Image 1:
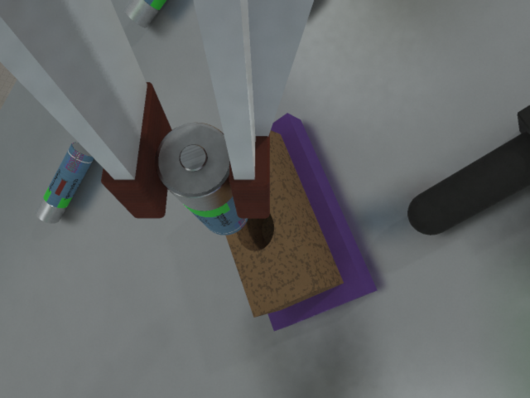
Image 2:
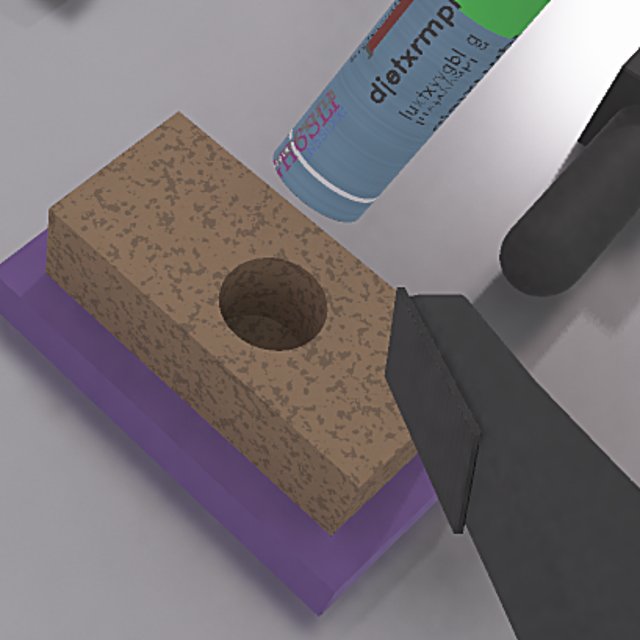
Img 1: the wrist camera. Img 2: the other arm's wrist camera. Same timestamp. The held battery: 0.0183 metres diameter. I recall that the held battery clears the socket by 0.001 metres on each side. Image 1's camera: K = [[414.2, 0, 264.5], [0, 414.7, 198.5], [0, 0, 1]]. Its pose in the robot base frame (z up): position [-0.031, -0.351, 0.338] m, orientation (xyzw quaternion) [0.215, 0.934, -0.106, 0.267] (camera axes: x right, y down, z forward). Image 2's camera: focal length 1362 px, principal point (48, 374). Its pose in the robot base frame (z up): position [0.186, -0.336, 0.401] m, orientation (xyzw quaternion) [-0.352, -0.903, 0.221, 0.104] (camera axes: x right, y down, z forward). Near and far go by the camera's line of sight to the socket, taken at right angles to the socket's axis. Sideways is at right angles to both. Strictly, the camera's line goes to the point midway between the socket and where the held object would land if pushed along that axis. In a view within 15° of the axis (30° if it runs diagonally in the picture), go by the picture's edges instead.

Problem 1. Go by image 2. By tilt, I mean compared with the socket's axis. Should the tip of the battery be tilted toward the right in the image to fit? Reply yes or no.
yes
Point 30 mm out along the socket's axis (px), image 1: (210, 226)
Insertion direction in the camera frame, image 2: [-0.03, 0.47, 0.88]
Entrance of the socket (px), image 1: (254, 228)
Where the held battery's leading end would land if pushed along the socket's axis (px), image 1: (264, 215)
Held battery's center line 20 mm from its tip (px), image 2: (390, 96)
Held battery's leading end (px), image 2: (316, 185)
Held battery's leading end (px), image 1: (225, 211)
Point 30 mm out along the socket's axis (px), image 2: (305, 209)
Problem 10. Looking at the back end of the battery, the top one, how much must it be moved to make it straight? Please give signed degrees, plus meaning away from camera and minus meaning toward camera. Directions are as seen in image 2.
-26.7°
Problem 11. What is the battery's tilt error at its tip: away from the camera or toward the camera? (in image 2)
The tip is off by 26.7° toward the camera.
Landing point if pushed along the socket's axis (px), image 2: (286, 272)
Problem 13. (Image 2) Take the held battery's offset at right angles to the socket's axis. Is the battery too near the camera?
No
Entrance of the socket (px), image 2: (273, 303)
